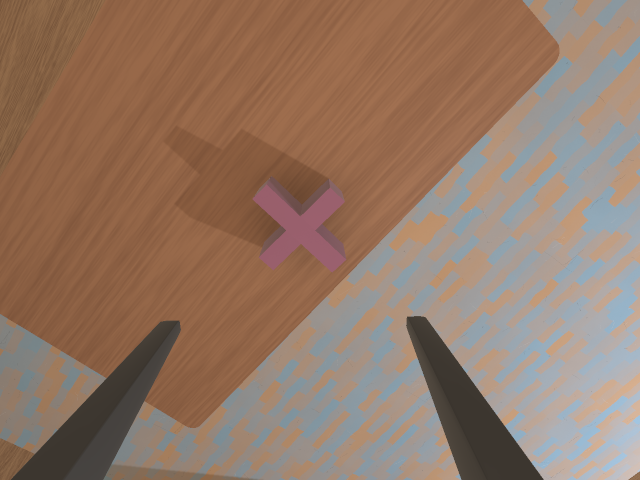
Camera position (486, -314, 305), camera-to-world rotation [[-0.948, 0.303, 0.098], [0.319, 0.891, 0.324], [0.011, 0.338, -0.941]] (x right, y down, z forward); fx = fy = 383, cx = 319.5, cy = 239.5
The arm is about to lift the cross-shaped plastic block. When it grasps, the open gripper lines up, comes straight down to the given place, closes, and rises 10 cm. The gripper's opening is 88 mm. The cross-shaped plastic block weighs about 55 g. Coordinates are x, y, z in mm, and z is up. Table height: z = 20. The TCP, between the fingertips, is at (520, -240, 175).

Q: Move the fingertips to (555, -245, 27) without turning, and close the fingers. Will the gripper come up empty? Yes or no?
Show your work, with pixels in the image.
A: Open fingertips: (200, 226) and (316, 224)
Their height above the table: 7 mm
Way in: a finger hits the cross-shaped plastic block at (317, 237).
Answer: Yes

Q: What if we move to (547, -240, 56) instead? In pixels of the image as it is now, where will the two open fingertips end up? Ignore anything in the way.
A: (201, 241) and (329, 239)

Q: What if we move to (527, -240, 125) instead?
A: (200, 275) and (371, 272)

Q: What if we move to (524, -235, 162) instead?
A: (186, 320) and (392, 317)

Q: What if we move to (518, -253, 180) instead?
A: (166, 302) and (406, 298)

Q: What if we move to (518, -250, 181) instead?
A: (168, 310) and (409, 306)

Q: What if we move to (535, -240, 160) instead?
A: (161, 315) and (365, 311)

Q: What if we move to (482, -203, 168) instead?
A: (304, 362) and (508, 358)

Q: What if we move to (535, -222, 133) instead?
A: (196, 317) and (369, 314)
